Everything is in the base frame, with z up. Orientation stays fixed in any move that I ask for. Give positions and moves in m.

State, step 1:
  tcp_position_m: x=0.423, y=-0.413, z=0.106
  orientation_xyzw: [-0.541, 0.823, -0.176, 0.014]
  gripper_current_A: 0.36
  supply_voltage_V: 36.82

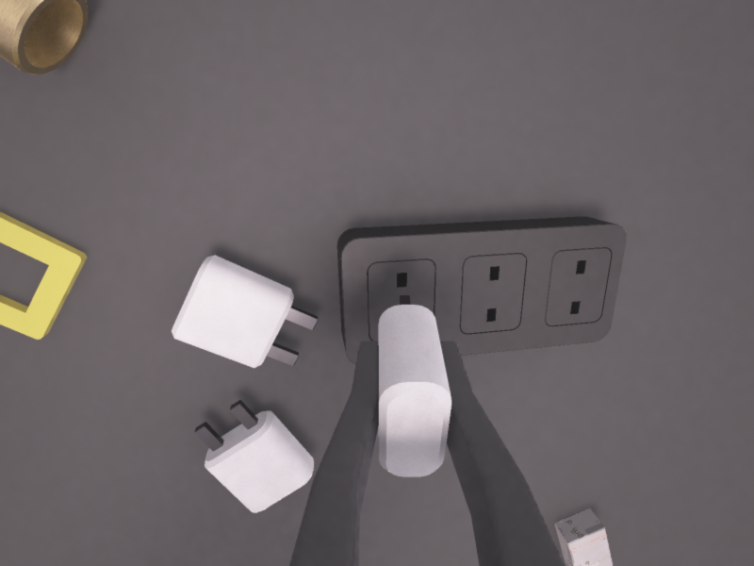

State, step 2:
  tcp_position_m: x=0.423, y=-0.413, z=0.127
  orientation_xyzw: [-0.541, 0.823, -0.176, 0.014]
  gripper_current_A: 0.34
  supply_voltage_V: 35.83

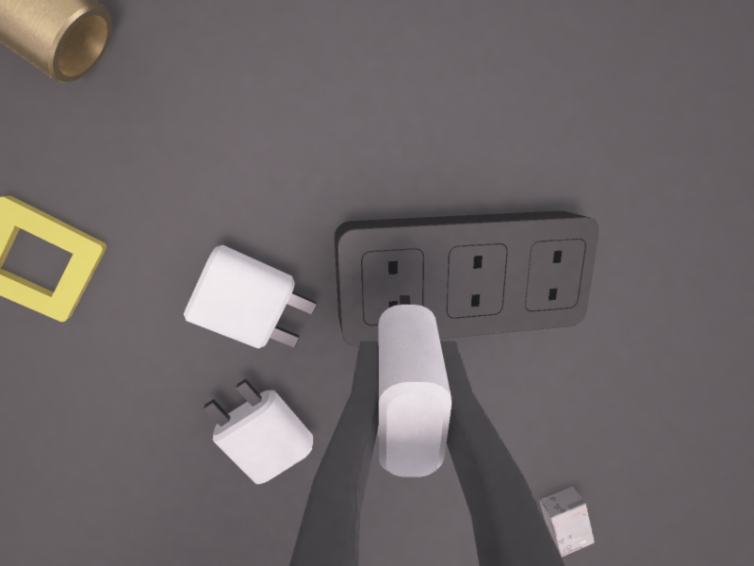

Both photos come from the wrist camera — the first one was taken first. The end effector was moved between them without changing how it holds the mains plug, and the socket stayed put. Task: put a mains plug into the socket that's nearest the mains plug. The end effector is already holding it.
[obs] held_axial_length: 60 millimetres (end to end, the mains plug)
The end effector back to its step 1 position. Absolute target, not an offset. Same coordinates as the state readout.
x=0.423, y=-0.413, z=0.106

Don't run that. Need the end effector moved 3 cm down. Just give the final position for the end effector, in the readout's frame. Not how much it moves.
x=0.423, y=-0.413, z=0.097
